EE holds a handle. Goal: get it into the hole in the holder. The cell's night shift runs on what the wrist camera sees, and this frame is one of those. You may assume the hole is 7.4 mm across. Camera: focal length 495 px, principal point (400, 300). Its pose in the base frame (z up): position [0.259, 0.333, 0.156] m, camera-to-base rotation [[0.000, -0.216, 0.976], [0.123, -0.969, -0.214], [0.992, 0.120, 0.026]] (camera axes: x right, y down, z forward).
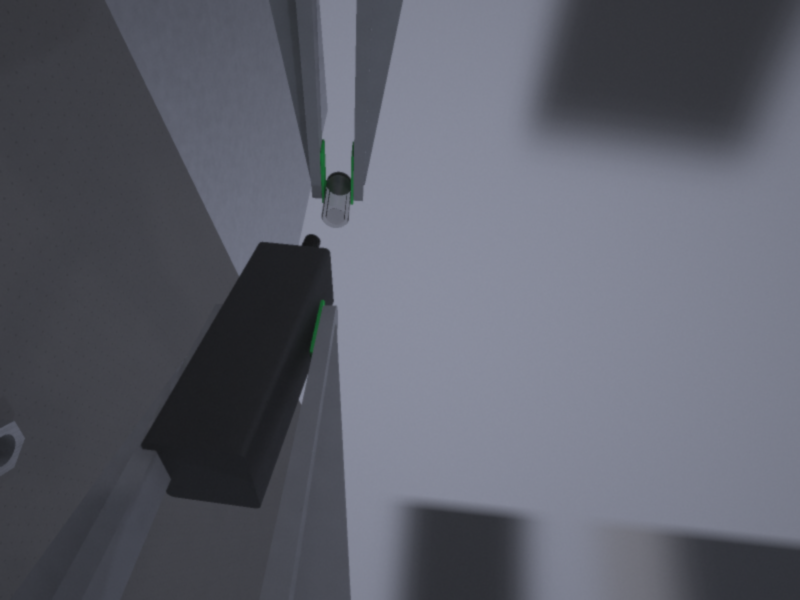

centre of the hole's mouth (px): (335, 217)
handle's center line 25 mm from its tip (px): (292, 284)
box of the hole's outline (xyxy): [325, 209, 344, 224]
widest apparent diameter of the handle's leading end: 17 px
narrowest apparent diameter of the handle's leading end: 13 px
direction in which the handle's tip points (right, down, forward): [0.12, -0.64, 0.76]
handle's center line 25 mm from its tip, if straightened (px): (304, 290)
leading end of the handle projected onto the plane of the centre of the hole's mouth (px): (317, 211)
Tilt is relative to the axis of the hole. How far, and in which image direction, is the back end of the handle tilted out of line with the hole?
9° to the left
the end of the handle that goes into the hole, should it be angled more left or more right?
left
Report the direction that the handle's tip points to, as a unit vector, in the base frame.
[0.88, 0.48, 0.06]
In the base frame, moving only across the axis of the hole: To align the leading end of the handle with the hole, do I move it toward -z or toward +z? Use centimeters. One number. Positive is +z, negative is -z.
+0.66
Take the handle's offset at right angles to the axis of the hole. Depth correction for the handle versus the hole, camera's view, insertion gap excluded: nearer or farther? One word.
farther
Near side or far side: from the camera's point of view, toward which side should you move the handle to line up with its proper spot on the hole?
Far side
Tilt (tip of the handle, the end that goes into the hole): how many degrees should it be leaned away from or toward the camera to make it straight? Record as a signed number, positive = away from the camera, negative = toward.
-4°
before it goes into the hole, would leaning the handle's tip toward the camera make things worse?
no
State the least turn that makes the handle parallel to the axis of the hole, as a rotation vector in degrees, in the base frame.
[-4, 7, 5]
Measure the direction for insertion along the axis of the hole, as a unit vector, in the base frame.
[0.83, 0.56, -0.08]
